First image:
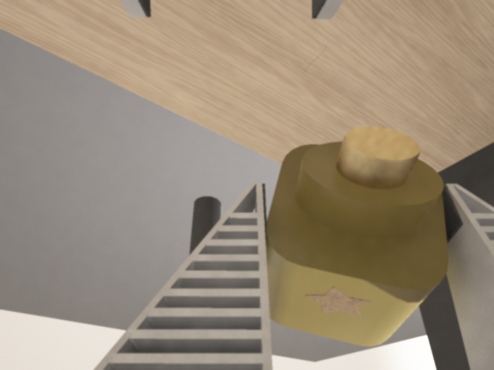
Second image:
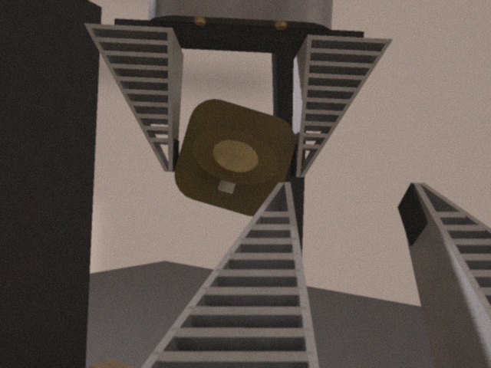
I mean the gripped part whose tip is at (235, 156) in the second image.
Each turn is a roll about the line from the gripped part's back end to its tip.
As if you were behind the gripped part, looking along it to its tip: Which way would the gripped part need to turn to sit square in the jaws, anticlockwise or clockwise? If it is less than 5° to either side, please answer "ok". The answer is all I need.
clockwise
